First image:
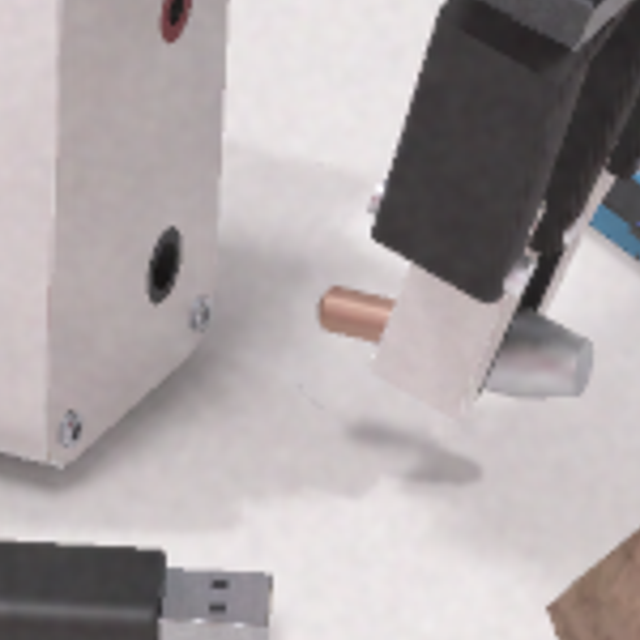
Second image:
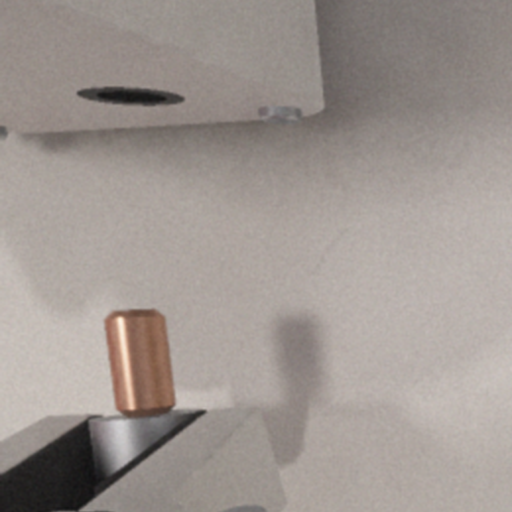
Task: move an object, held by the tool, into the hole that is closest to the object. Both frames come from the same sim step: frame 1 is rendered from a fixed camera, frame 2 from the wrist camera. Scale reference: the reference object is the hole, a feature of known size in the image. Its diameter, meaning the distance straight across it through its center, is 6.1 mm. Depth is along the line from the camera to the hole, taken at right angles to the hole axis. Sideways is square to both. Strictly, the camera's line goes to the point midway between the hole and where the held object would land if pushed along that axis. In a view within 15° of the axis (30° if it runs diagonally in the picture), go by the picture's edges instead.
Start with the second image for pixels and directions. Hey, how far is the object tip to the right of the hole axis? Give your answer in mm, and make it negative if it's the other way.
-2.0
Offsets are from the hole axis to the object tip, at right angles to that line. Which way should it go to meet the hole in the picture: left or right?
Right
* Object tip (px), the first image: [323, 306]
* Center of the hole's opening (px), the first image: [164, 265]
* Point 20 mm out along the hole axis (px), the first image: [318, 302]
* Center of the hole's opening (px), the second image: [132, 96]
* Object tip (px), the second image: [133, 309]
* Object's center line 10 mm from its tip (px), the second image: [146, 405]
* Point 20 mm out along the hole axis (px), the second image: [154, 293]
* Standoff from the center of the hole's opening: 21.6 mm
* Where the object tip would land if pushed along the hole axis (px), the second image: [109, 96]
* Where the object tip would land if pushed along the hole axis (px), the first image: [157, 266]
